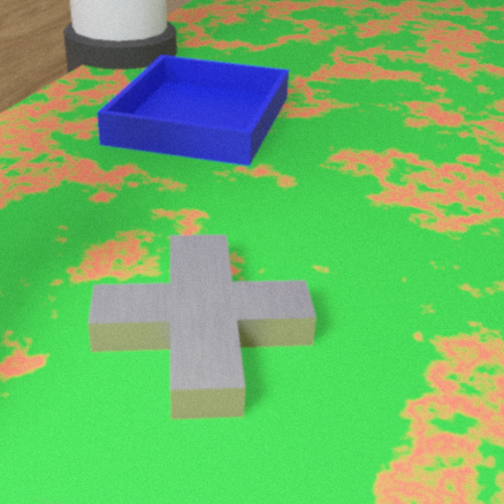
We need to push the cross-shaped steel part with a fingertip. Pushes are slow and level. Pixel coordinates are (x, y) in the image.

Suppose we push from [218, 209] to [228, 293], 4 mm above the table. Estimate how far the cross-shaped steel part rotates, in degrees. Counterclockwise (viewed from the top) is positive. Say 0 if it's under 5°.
-7

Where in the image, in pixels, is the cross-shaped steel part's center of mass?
[202, 314]

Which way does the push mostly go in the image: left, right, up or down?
down
